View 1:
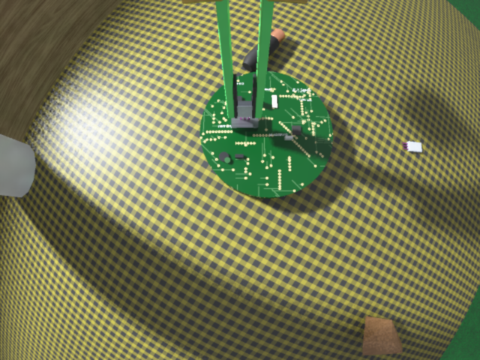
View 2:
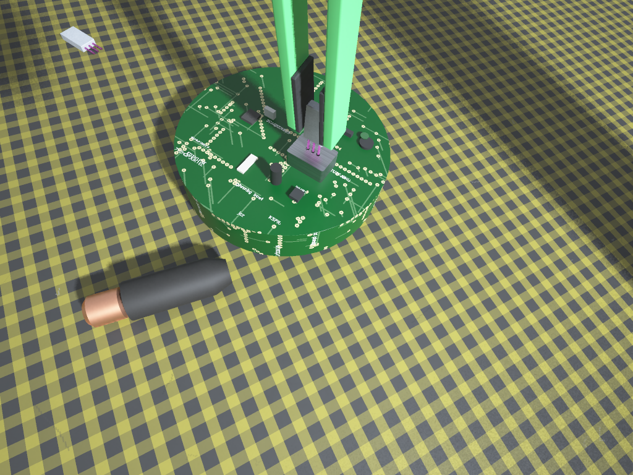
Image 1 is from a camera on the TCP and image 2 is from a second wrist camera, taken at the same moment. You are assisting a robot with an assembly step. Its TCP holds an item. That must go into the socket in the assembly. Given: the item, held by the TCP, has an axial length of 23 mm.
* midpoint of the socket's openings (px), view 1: [244, 118]
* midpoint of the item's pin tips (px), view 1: [244, 118]
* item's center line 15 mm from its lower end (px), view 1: [244, 109]
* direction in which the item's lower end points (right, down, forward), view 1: [0.00, 0.13, 0.99]
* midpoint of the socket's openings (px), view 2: [312, 151]
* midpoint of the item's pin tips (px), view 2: [313, 151]
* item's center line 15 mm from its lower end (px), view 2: [316, 124]
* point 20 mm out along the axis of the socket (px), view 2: [317, 115]
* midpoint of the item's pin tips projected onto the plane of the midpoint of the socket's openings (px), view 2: [313, 151]
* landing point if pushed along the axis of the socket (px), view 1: [244, 118]

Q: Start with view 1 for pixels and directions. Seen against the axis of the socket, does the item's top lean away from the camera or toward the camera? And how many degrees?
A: 0 degrees

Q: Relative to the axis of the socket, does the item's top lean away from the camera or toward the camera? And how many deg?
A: 0 degrees

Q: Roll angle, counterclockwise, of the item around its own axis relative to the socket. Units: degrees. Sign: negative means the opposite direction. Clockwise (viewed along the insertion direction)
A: 0

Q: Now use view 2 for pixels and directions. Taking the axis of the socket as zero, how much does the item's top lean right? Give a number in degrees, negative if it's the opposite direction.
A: 0
